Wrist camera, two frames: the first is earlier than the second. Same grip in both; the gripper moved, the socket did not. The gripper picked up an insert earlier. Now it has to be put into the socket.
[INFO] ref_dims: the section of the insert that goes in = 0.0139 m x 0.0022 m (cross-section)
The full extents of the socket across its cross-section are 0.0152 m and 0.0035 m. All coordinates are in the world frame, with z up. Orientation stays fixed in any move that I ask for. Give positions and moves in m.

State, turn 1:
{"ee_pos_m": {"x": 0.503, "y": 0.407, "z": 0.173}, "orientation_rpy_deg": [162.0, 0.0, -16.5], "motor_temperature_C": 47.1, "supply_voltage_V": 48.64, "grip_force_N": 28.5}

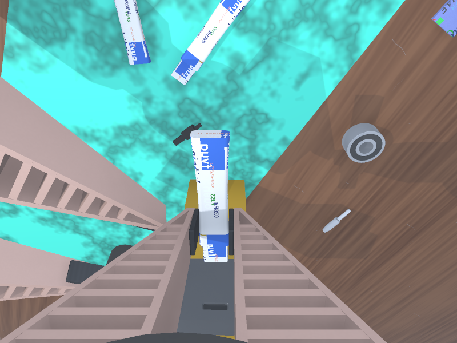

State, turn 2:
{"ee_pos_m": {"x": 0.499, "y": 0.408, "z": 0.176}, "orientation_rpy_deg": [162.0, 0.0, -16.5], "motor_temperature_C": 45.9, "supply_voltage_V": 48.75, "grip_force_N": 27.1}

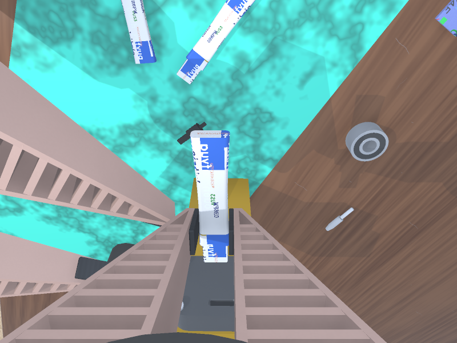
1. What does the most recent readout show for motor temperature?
45.9 C
